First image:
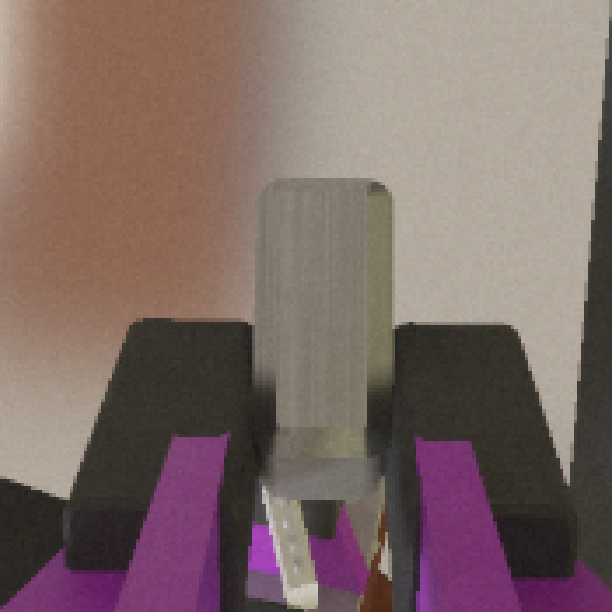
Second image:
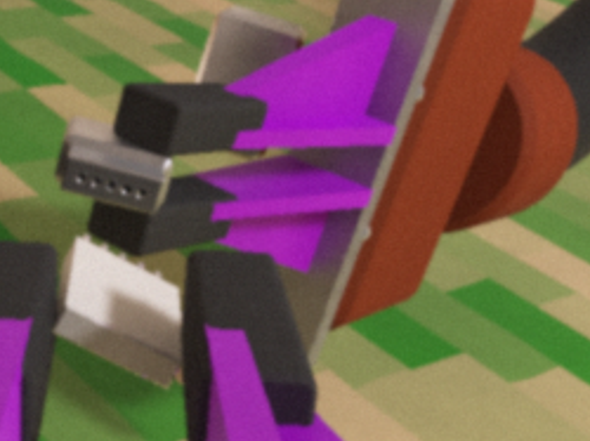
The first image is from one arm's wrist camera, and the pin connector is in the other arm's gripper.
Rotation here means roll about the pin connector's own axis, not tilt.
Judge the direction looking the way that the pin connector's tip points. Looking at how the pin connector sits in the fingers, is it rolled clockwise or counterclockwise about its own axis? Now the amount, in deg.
25.9° clockwise
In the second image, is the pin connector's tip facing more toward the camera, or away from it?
Away
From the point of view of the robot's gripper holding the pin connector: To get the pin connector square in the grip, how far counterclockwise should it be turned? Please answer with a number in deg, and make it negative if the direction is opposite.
25.9
